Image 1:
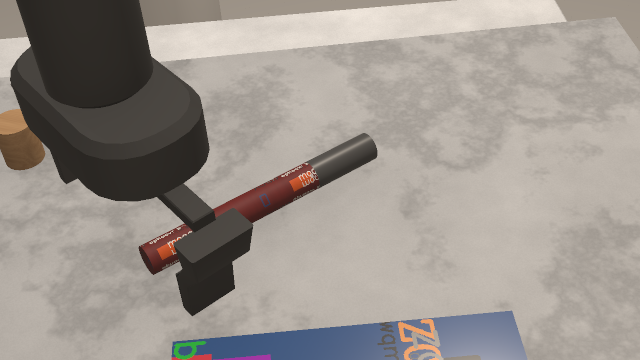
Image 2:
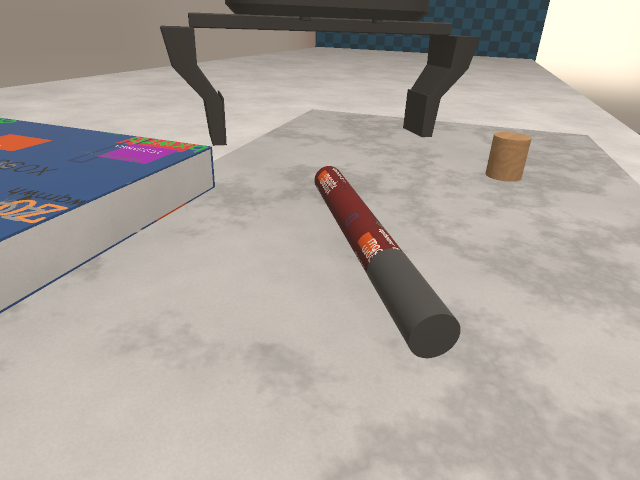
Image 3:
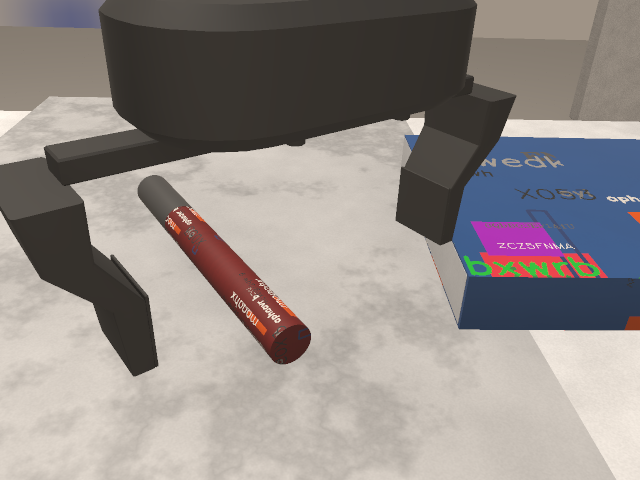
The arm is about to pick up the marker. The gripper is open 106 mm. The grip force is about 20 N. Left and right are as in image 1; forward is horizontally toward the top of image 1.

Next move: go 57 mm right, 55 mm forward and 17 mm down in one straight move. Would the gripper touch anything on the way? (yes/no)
no
